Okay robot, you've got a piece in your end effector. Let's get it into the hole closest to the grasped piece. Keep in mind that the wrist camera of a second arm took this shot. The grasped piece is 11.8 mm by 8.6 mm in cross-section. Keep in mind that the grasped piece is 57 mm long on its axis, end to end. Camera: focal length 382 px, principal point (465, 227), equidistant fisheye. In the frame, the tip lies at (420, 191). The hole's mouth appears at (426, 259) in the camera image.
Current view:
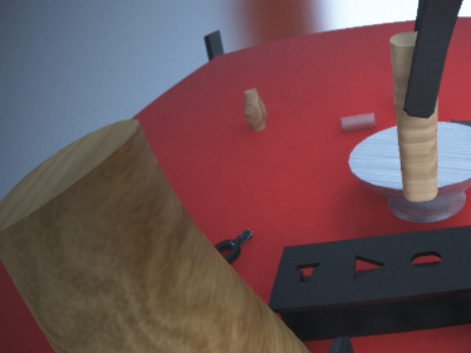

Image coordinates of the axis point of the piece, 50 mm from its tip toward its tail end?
(414, 61)

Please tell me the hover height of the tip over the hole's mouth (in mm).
29.4 mm

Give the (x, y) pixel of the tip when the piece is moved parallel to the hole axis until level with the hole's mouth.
(427, 255)

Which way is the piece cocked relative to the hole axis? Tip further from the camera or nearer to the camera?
Further

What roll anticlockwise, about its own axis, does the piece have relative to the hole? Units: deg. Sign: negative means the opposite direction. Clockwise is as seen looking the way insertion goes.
-2

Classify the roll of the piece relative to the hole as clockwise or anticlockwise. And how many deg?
Clockwise, 2°

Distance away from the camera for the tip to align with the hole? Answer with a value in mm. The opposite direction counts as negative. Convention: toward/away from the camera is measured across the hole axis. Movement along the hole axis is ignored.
-1.9

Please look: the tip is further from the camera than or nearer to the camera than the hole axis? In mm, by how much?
Further, 1.9 mm

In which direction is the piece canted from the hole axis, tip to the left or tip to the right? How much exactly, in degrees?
Left, 1°

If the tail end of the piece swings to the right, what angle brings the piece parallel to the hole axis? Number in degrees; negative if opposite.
-1

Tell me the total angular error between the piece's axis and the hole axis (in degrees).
16°
